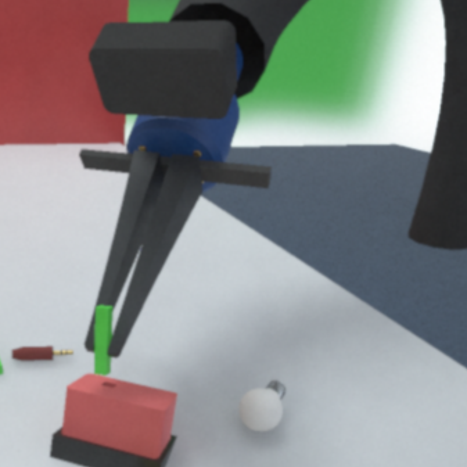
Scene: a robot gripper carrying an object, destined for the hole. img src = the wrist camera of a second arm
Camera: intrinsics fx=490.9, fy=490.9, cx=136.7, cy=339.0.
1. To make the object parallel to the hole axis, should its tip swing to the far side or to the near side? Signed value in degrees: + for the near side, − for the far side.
-2
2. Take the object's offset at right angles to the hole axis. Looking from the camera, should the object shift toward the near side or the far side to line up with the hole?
Far side
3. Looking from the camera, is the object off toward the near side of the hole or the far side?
Near side
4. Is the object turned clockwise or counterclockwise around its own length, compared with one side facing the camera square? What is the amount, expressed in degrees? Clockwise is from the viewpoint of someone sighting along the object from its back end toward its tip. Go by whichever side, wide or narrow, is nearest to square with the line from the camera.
Can't tell exactly from this view: somewhere between 61° clockwise and 14° clockwise. A closer look or another angle would help.
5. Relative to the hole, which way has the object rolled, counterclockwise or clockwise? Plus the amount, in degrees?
Hard to tell from this view: somewhere between 43° clockwise and 4° counterclockwise. A closer look or another angle would help.
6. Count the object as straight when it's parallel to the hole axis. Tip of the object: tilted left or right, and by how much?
Right by 5°
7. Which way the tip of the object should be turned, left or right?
It should be turned to the left.
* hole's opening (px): (109, 384)
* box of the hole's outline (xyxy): [100, 381, 117, 387]
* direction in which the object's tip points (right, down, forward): [-0.04, 0.98, 0.20]
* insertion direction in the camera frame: [-0.14, 0.97, 0.22]
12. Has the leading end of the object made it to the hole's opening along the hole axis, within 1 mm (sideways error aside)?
no
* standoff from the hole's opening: 10 mm
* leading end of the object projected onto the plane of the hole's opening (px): (100, 390)
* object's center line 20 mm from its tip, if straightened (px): (107, 336)
